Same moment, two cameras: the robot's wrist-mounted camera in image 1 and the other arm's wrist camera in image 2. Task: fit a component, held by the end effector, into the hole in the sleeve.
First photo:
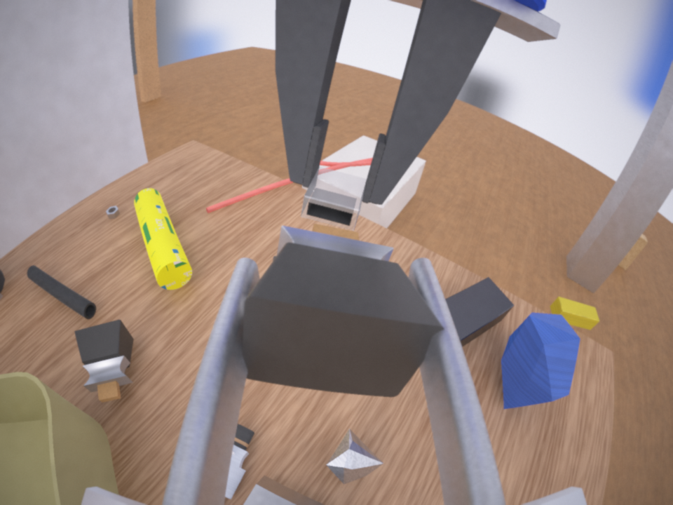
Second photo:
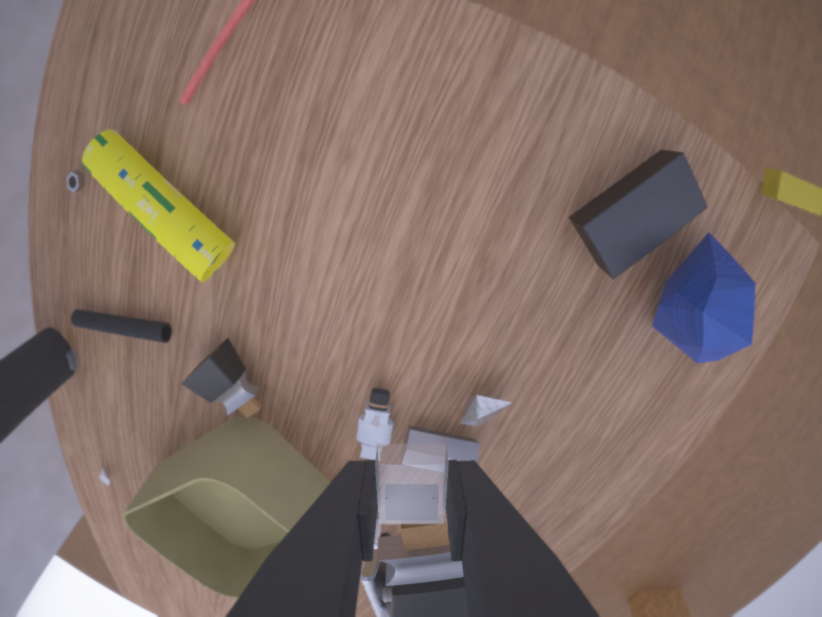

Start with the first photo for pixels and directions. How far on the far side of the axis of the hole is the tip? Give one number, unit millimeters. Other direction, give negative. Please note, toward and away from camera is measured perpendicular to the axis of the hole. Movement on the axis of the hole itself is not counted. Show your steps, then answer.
The first photo: tip at x=334, y=233, hole at x=329, y=214
The second photo: tip at x=422, y=521, hole at x=411, y=514
Let g be the gap along the axis, d the offset away from the first photo's camera, and s the offset to the right in the first photo
s ≈ 3.5 mm
In the first photo it looks 5.1 mm out along the axis: 0.55 g + 0.83 d - 0.03 s = 5.1
In the second photo it looks 2.4 mm out along the axis: 0.66 g - 0.75 d - 0.05 s = 2.4
Solving: g = 6.3 mm, d = 2.1 mm
=> 2.1
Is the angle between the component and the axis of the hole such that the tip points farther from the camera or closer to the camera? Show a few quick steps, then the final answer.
Tip at x=334, y=233
30 mm back along its center line: x=334, y=299
If it were straight, that would be at x=313, y=303
The difference has a component of 8.5 px closer to the camera
At about 2.73 px/mm, that's 8.5 / 2.73 = 3.1 mm
Its rear end leans asin(3.1 / 30) = 6° that way, so its tip points farther from the camera
=> Farther
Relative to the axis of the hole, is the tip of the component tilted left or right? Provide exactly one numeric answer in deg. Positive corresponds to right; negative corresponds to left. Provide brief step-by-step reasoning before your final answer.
Tip at x=334, y=233
30 mm back along its center line: x=334, y=299
If it were straight, that would be at x=313, y=303
The difference has a component of 18.6 px right
At about 4.12 px/mm, that's 18.6 / 4.12 = 4.5 mm
Its rear end leans asin(4.5 / 30) = 9° that way, so its tip points left
=> -9
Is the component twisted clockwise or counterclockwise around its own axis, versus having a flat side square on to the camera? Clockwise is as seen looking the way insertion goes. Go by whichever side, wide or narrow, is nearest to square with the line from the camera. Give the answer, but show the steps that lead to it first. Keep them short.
Across its tip, its midline runs from x=313, y=229 to x=355, y=237
Square to the camera, that would run from x=313, y=233 to x=356, y=233
So it's rolled about 13° clockwise
=> Clockwise
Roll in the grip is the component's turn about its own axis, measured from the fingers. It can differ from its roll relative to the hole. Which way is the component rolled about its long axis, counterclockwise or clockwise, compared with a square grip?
Clockwise
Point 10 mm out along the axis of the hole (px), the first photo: x=323, y=231
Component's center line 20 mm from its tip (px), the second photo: x=430, y=561
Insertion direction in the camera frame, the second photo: [0.00, -0.95, -0.32]
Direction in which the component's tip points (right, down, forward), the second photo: [-0.16, -0.96, -0.23]
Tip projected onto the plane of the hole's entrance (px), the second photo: x=422, y=508
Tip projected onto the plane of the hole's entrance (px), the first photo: x=337, y=222
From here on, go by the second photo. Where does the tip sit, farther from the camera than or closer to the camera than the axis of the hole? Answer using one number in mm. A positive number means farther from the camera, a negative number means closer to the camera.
2.4
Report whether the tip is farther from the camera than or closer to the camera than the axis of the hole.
Farther
